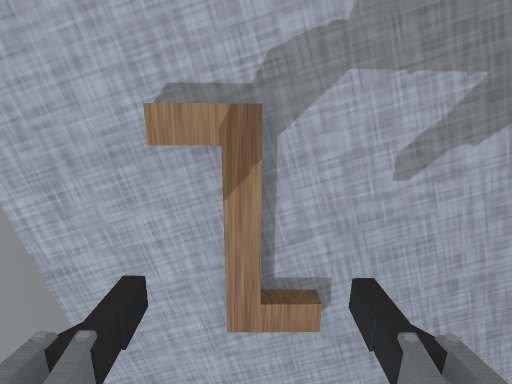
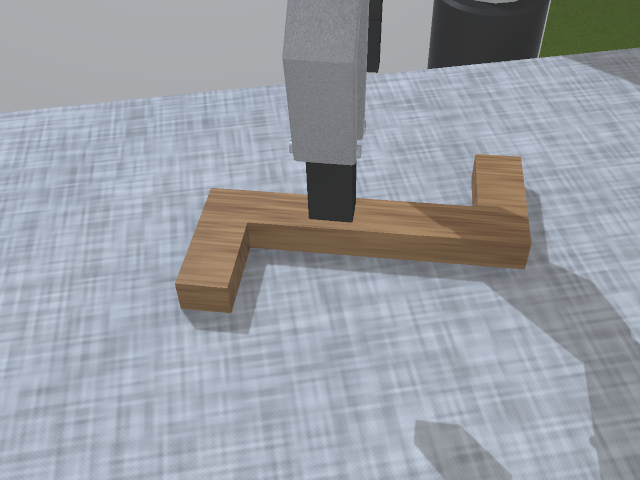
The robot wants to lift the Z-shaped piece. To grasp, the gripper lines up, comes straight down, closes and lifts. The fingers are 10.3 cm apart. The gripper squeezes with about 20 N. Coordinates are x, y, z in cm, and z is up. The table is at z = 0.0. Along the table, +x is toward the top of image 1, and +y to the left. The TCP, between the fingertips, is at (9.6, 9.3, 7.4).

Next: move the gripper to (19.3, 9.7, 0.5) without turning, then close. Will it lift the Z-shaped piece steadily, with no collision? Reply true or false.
false

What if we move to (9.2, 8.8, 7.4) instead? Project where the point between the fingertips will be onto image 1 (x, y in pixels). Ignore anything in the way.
(259, 297)

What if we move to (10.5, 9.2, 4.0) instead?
(251, 245)
